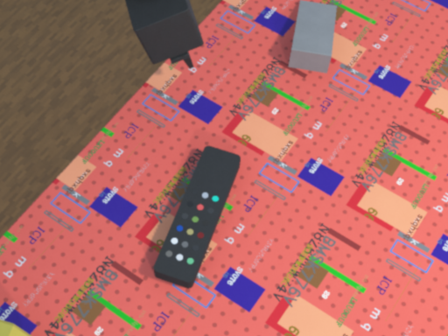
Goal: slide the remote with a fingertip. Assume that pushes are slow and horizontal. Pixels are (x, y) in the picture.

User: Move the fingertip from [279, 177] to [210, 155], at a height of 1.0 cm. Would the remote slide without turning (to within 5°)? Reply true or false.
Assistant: false
